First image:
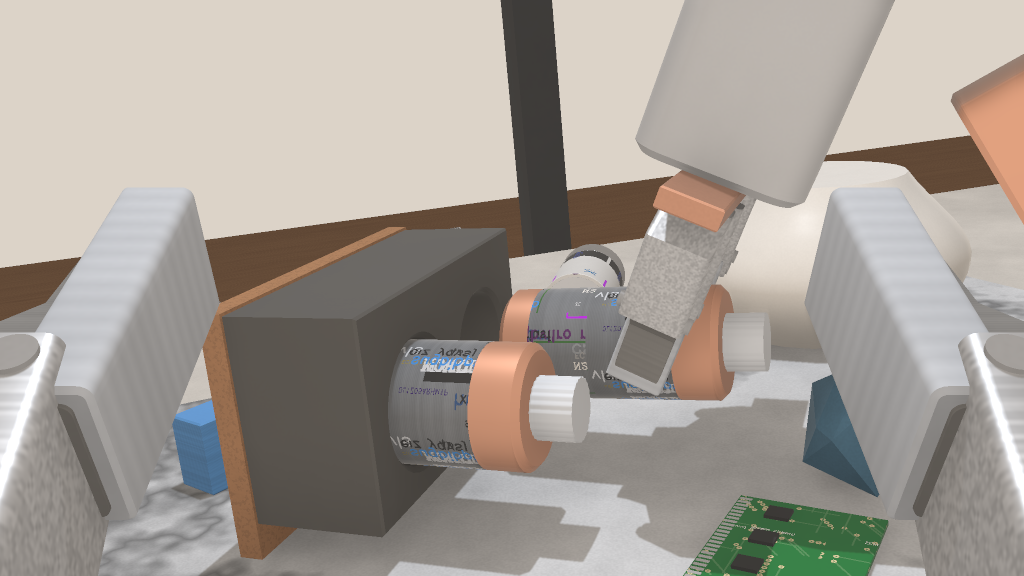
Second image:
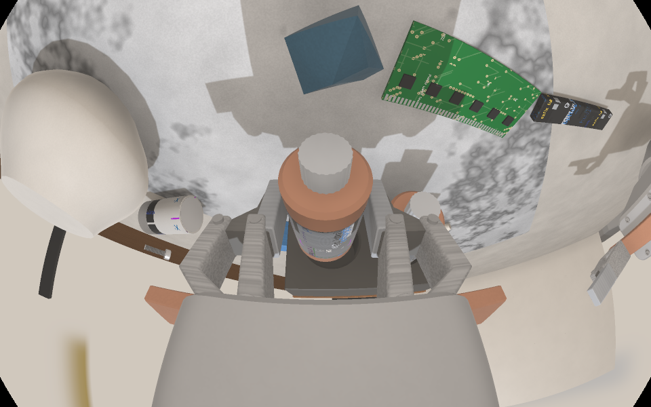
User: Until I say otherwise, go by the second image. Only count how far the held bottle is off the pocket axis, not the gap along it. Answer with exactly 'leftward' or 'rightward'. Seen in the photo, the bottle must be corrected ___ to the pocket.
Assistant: rightward

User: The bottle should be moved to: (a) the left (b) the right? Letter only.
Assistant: b

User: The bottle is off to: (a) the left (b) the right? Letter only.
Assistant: a

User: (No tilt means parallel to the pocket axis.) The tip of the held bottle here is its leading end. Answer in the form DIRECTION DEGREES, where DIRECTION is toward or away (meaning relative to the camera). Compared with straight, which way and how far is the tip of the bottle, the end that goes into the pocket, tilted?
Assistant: away 2.0

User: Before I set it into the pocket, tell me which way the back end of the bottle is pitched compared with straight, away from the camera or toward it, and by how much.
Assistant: Toward the camera by 2.0°

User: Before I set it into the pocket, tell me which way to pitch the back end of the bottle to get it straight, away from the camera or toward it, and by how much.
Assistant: Away from the camera by 2.0°
